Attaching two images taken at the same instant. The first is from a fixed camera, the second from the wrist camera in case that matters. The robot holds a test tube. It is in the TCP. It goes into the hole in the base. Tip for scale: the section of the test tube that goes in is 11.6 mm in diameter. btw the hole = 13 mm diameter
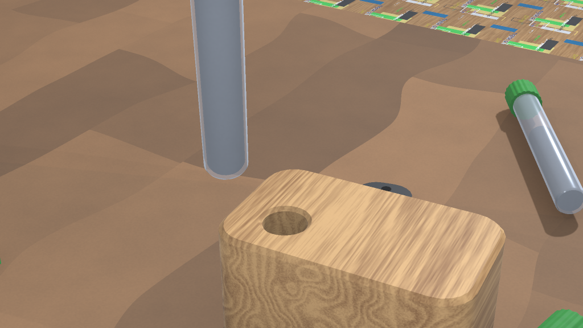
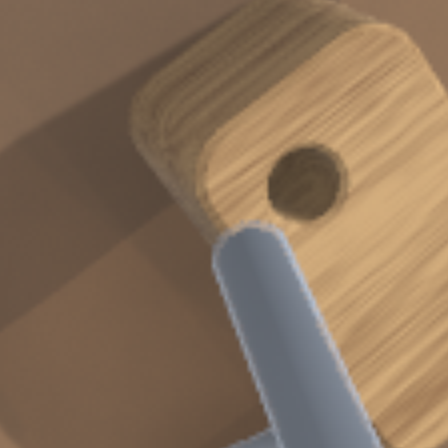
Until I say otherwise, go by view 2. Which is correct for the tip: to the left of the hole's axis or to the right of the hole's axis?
left

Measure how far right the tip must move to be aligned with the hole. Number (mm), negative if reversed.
18

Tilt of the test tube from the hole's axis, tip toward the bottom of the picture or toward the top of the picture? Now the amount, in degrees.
up, 13°

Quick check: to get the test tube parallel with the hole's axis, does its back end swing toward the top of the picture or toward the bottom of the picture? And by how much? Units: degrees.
up, 13°

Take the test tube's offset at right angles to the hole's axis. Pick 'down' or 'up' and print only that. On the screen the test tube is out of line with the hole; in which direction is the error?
down
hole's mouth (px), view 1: [285, 220]
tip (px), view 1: [226, 165]
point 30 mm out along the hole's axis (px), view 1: [283, 126]
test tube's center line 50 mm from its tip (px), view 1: [216, 3]
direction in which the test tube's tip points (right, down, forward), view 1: [-0.01, 0.72, 0.70]
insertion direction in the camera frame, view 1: [0.01, 0.87, 0.50]
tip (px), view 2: [248, 251]
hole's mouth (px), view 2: [306, 187]
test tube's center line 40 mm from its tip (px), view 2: [315, 413]
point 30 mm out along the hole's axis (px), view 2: [377, 239]
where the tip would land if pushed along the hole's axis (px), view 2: [201, 207]
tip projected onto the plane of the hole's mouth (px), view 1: [230, 240]
